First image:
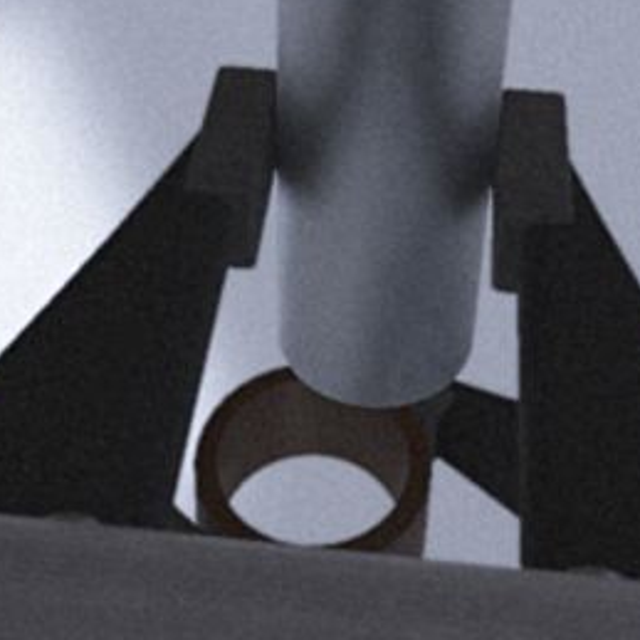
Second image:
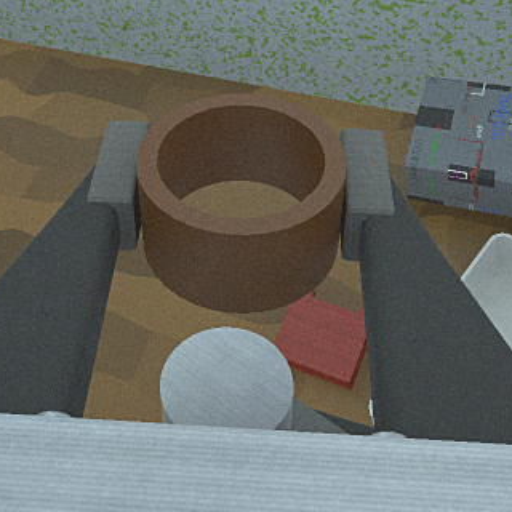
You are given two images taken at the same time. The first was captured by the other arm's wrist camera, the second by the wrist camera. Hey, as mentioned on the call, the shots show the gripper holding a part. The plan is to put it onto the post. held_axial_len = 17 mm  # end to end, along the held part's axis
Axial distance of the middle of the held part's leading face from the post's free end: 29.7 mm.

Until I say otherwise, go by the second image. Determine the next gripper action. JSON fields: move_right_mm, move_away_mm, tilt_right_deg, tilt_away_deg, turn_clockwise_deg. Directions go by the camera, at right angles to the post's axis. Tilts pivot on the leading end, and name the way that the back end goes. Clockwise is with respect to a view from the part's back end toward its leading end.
{"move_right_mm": -2.4, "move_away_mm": -7.7, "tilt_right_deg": 0, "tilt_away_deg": 0, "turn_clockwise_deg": 0}
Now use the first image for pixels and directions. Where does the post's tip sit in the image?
[375, 325]
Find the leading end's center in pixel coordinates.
[313, 456]
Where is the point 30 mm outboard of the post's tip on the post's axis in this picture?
[366, 483]
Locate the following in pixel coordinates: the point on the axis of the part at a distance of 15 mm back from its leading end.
[311, 525]
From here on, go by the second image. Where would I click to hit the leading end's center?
[240, 234]
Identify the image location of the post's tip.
[226, 383]
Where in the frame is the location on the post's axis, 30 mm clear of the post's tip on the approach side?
[225, 269]
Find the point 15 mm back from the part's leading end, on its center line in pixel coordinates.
[240, 167]
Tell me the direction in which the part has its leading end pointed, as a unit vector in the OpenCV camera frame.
[0.02, 0.82, 0.57]
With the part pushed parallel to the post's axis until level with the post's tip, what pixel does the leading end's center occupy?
[239, 346]
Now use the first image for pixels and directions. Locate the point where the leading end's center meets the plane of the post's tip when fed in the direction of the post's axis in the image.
[316, 301]
